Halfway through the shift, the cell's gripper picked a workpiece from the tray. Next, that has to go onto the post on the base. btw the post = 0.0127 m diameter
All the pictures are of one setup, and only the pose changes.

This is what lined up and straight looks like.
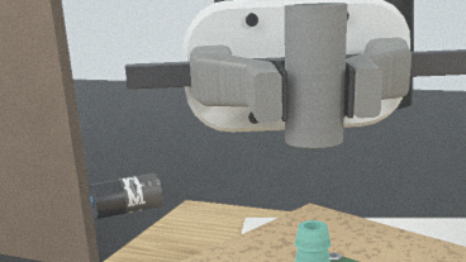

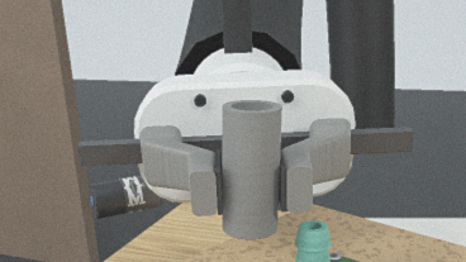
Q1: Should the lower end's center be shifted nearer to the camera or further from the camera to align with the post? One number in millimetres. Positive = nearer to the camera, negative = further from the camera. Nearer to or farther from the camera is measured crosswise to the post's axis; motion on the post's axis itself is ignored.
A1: -5.3

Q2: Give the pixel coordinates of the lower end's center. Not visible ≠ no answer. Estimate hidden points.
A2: (249, 228)

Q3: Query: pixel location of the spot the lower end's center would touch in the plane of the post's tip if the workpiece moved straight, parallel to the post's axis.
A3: (249, 232)

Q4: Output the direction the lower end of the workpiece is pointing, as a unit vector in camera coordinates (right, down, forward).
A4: [-0.01, 0.91, 0.41]

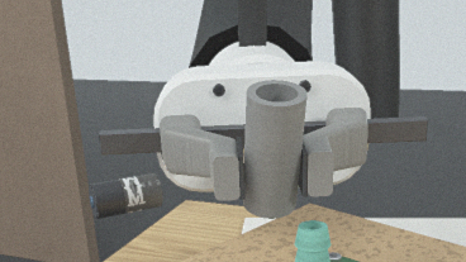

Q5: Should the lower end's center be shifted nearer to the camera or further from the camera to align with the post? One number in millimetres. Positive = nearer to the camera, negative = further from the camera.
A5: 4.4

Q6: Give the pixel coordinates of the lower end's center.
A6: (269, 203)

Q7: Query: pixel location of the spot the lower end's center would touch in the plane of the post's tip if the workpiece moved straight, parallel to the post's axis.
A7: (269, 221)

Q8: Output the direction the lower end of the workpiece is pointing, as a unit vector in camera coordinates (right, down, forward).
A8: [-0.02, 0.79, 0.62]

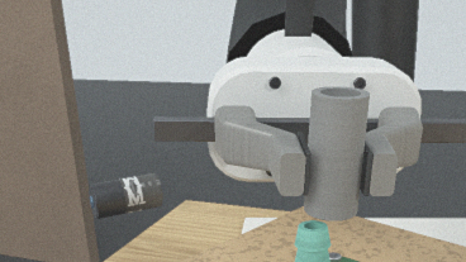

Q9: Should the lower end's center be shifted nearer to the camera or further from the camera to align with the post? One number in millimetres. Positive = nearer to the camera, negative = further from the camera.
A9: 7.3

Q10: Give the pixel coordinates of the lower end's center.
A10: (330, 210)

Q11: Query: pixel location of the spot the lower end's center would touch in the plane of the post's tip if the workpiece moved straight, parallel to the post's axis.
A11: (330, 218)

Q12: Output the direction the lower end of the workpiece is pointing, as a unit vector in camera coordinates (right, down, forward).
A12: [-0.01, 0.90, 0.43]

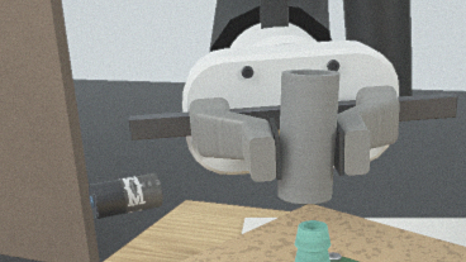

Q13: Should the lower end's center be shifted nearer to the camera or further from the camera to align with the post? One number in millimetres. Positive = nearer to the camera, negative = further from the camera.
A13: 4.3

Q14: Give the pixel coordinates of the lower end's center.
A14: (304, 196)

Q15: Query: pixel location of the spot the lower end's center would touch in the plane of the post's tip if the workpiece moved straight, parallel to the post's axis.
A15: (304, 221)

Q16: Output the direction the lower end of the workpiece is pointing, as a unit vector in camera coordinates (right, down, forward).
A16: [0.00, 0.93, 0.37]

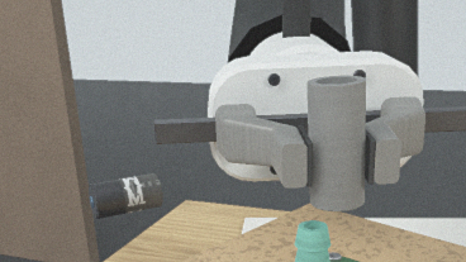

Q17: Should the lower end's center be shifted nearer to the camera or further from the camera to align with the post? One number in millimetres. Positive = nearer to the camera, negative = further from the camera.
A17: 5.9

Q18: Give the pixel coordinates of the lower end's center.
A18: (337, 201)

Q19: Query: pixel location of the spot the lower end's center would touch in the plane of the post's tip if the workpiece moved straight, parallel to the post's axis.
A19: (336, 219)

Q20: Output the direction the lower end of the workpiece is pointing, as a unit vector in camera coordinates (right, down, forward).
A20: [0.08, 0.91, 0.40]

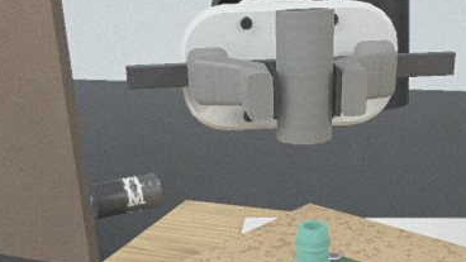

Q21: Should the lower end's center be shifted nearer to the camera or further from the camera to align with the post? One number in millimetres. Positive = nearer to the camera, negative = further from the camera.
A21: 11.5

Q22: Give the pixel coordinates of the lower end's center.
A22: (304, 138)

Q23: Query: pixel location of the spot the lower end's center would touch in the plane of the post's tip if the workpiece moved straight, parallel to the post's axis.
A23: (303, 213)

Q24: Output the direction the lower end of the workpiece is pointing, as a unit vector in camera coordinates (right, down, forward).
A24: [0.04, 0.92, 0.40]

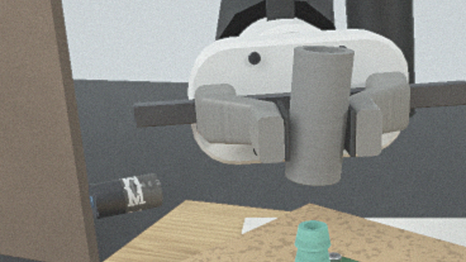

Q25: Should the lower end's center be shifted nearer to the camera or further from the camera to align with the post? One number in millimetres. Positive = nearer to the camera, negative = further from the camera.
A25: 3.1

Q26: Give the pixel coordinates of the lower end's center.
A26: (312, 176)

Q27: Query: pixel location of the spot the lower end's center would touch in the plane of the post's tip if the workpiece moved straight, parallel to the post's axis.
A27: (311, 222)

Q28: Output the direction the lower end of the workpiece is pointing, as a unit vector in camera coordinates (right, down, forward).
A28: [-0.03, 0.91, 0.42]
